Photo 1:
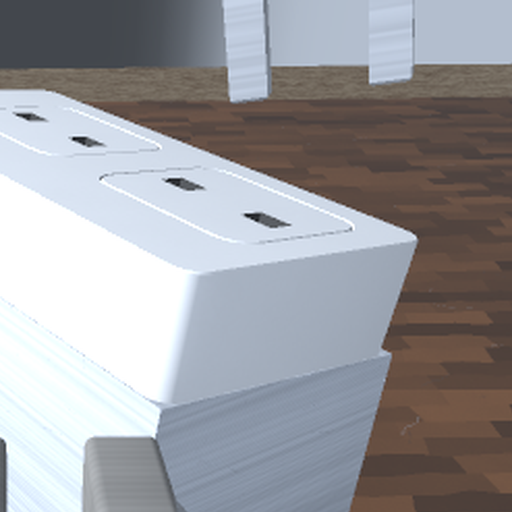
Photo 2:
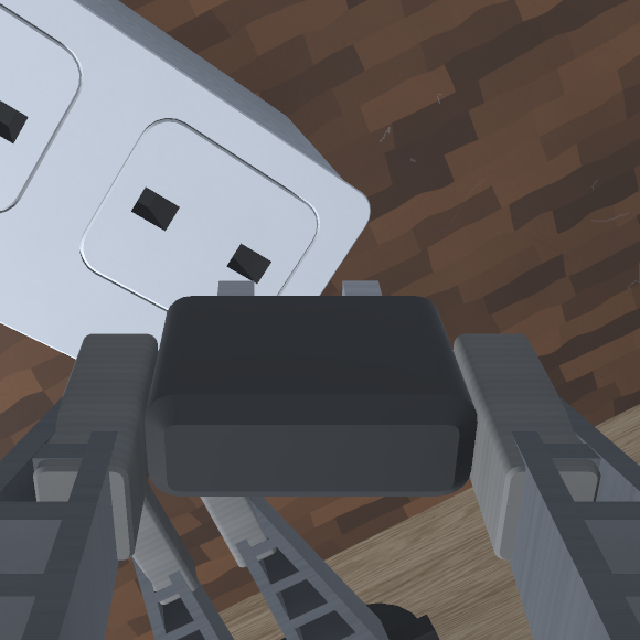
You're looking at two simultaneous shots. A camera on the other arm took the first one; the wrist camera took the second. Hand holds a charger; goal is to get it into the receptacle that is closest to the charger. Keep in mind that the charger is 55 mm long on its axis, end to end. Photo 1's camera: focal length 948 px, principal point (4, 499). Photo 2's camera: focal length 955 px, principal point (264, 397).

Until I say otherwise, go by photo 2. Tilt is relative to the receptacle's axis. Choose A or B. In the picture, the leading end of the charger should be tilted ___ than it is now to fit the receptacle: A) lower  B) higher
A
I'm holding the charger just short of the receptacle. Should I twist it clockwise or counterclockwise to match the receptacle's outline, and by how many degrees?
Clockwise, 35 degrees.
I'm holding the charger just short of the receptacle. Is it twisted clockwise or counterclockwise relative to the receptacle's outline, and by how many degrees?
Counterclockwise, 35 degrees.
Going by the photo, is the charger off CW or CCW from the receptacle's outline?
It's off 35° CCW.
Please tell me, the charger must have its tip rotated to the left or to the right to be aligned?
To the left.
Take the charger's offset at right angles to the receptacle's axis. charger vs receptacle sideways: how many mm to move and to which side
12.1 mm, left
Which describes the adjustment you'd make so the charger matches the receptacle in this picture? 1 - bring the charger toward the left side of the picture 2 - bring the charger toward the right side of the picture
1
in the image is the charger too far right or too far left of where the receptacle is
too far right
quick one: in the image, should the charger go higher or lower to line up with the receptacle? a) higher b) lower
a
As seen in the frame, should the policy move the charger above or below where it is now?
Above
